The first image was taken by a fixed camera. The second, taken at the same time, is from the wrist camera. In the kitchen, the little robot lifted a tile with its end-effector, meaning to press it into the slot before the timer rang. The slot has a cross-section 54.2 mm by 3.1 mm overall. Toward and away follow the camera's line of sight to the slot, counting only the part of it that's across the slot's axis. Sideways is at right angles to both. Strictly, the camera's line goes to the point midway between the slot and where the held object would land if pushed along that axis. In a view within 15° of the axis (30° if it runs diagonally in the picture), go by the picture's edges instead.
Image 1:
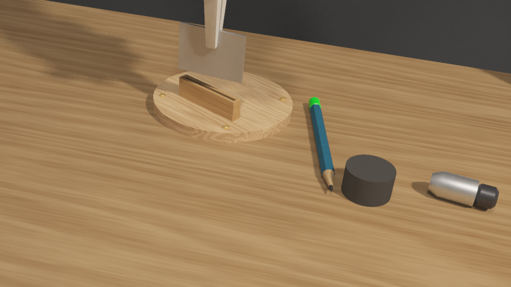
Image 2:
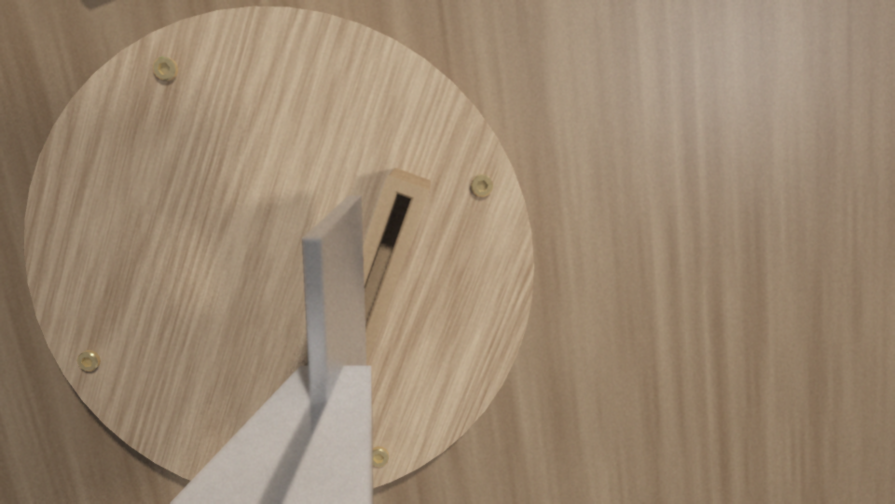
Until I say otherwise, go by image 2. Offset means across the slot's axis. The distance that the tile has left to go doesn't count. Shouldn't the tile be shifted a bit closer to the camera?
No
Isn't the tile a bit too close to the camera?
Yes
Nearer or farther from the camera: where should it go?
farther
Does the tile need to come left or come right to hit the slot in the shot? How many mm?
Left, 1.1 mm
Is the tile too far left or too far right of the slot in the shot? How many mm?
Right, 1.1 mm
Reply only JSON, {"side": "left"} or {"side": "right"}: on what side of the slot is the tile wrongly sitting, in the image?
{"side": "right"}
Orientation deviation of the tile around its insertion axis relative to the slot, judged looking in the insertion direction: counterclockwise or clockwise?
counterclockwise
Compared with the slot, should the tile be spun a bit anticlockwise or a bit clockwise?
clockwise
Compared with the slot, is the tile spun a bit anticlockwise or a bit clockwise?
anticlockwise
